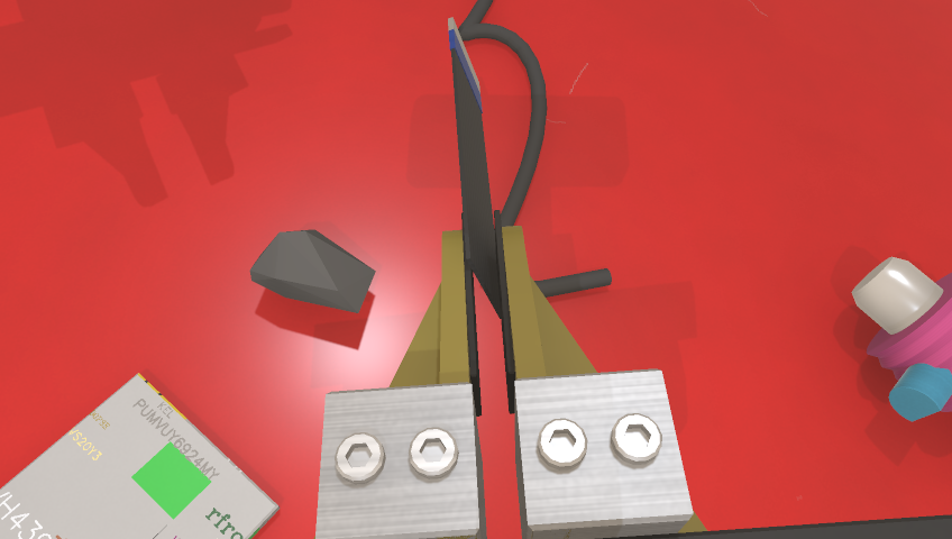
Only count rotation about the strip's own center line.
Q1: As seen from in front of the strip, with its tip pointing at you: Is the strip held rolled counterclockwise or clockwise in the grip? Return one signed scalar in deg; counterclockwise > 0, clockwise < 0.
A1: -15

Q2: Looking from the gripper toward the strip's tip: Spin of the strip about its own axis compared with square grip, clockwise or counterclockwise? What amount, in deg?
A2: 15 degrees counterclockwise
